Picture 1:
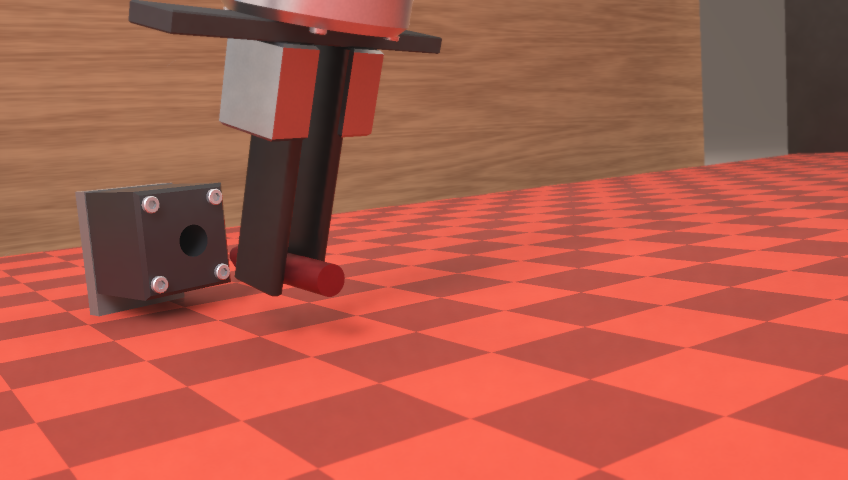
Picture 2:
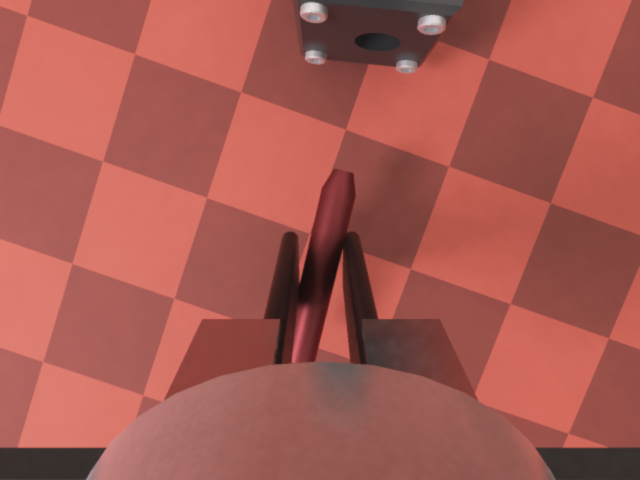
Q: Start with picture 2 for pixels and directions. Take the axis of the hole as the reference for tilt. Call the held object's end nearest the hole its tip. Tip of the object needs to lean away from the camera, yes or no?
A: Yes
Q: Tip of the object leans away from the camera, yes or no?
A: No
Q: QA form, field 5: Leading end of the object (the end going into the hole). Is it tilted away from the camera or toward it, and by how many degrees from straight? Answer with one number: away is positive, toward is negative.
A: -3.8°
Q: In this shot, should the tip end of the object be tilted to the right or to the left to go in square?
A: It should be tilted to the left.
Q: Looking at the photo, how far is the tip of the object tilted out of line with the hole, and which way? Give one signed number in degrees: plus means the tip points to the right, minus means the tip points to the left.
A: 7.7°
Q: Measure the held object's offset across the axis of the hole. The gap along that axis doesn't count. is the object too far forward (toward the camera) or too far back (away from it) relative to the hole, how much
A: too far back, 3 mm
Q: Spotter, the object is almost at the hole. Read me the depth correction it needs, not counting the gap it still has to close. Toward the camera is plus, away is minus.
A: +3 mm
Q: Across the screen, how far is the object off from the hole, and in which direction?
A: 6 mm to the left
